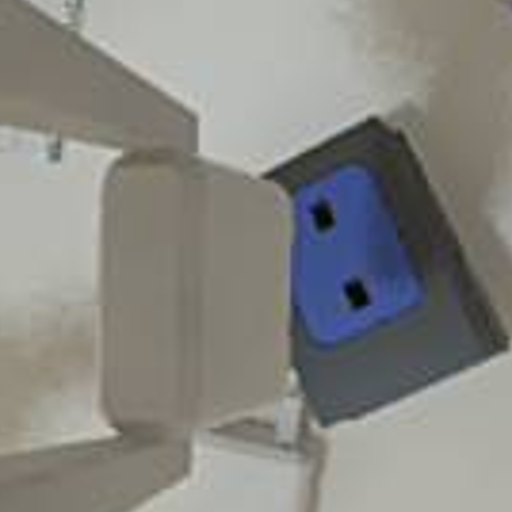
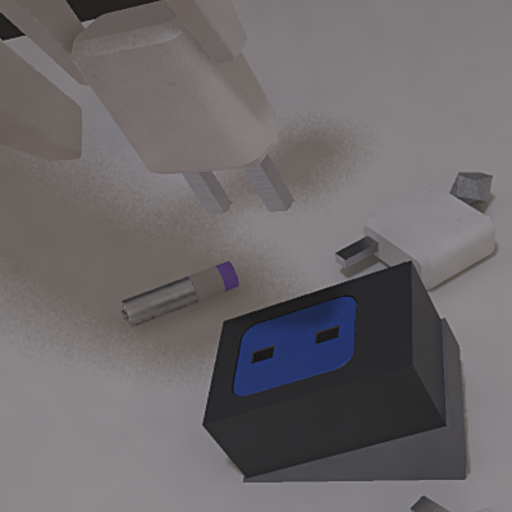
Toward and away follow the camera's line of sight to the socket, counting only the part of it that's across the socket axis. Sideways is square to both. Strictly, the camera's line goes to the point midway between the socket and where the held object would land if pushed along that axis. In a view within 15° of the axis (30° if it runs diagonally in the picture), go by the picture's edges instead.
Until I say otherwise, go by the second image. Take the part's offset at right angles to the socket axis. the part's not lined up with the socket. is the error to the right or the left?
to the right

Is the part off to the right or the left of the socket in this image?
The right

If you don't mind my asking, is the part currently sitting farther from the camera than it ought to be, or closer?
closer

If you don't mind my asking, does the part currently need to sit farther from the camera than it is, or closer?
farther

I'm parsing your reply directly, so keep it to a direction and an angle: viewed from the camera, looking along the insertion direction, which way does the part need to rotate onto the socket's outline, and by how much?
counterclockwise 26.2°
